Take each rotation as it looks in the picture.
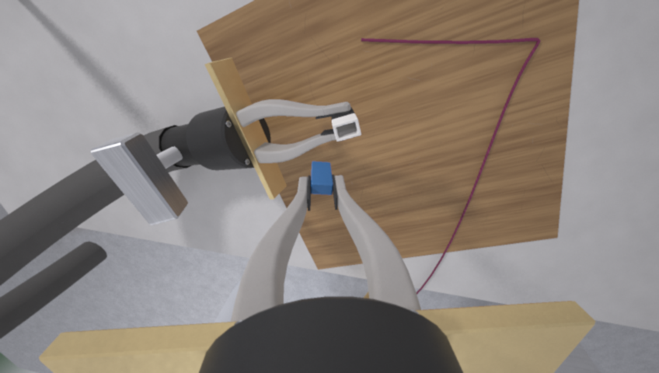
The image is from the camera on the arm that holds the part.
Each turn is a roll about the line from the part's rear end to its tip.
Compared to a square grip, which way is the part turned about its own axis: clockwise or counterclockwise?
clockwise

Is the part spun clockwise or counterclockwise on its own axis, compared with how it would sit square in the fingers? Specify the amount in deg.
clockwise, 7 degrees
